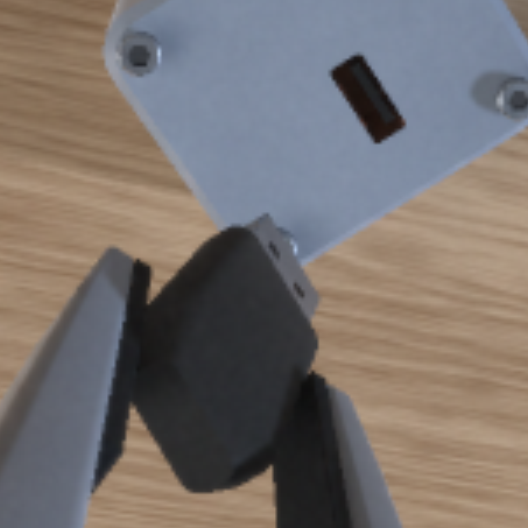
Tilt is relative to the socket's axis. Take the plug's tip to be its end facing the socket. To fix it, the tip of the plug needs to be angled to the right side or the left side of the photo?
It needs to be angled to the left side.
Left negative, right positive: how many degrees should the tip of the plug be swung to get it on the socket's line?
-12°
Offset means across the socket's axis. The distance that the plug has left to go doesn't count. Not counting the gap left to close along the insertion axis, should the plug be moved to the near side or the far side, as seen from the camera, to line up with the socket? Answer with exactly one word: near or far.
near
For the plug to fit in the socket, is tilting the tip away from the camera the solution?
No
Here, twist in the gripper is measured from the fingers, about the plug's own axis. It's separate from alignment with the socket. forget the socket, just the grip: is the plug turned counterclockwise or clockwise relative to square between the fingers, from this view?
clockwise
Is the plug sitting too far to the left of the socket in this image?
Yes
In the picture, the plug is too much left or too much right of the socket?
Too much left
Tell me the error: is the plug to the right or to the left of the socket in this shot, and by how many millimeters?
To the left, 17.3 millimeters
